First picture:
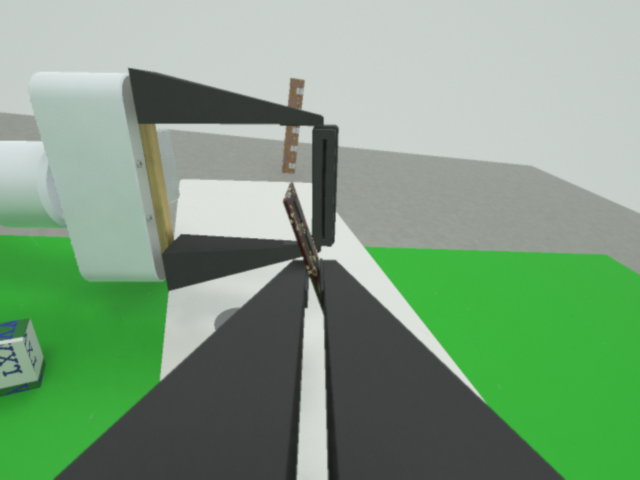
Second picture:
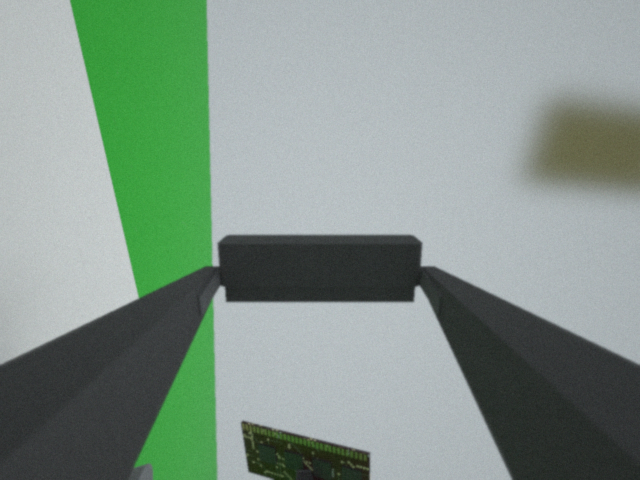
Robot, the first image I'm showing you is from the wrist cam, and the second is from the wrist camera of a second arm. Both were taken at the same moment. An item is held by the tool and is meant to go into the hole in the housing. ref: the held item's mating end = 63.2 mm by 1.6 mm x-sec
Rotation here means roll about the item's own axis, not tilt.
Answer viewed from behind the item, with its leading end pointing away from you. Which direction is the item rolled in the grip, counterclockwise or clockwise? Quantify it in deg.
Counterclockwise, 18.3°

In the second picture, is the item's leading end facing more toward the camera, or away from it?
Toward

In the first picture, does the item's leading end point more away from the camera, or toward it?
Away

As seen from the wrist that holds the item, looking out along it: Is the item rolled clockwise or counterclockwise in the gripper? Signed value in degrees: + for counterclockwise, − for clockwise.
18.3

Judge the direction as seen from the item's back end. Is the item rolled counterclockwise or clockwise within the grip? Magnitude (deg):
Counterclockwise, 18.3°

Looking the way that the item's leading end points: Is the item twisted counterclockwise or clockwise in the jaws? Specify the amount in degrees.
Counterclockwise, 18.3°
